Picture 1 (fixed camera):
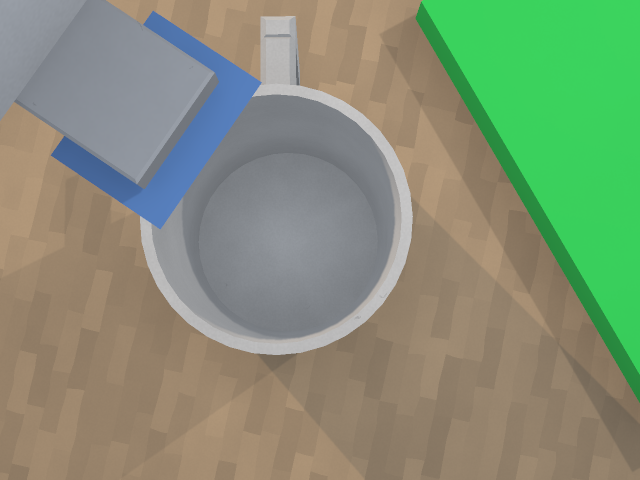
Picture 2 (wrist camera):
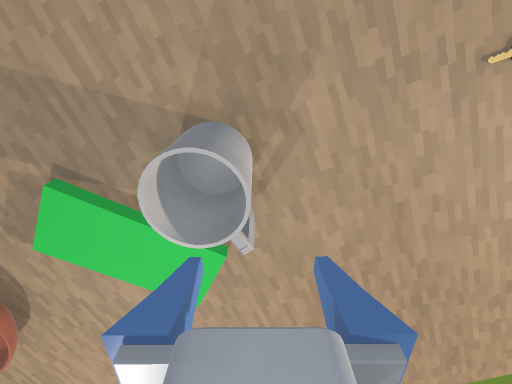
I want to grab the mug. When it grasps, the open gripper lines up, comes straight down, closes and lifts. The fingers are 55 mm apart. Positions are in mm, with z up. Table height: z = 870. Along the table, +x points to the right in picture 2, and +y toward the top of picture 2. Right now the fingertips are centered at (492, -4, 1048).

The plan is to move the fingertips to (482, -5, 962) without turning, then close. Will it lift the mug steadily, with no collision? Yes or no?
Yes

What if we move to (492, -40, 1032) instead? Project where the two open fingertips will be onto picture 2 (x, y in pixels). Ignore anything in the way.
(212, 293) and (303, 292)

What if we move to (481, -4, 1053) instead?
(176, 272) and (292, 271)
